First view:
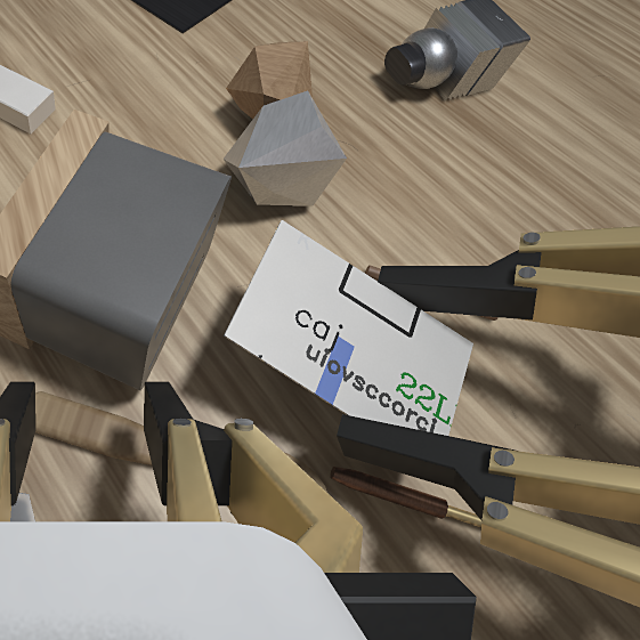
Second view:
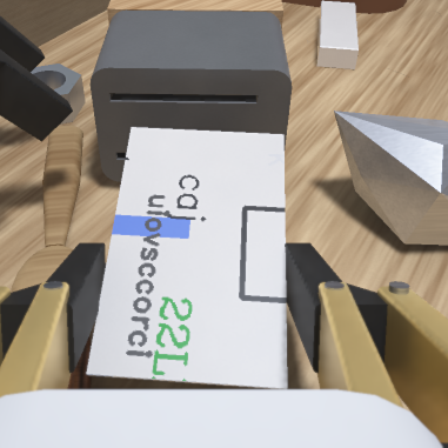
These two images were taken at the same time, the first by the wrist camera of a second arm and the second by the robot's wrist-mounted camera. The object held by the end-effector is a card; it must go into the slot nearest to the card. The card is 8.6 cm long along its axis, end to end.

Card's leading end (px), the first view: [254, 274]
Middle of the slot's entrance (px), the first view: [187, 272]
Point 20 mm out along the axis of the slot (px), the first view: [240, 294]
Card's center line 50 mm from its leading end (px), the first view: [372, 350]
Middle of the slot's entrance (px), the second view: [183, 98]
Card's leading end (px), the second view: [207, 131]
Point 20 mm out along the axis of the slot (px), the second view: [180, 128]
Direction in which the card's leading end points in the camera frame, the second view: [0.08, -0.82, 0.57]
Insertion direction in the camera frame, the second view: [0.03, -0.63, 0.78]
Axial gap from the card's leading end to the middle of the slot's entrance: 21.5 mm
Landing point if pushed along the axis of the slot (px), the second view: [208, 98]
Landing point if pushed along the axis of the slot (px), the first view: [197, 252]

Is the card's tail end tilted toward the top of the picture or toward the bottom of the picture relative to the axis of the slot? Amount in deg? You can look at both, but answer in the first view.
Down, 11°

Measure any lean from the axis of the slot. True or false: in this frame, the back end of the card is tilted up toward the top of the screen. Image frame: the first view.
False

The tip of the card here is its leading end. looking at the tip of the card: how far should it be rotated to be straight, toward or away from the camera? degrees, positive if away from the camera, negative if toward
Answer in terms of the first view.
+12°

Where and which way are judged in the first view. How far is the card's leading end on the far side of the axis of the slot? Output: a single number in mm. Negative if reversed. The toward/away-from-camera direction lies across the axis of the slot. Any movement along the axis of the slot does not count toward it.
5.0

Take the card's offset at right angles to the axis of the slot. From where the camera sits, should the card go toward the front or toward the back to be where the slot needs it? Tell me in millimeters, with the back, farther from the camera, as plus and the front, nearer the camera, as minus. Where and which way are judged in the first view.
-5.0 mm

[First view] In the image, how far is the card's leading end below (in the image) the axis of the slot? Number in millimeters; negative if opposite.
-8.1

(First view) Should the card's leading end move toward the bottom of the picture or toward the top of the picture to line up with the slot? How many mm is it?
Down, 8.1 mm
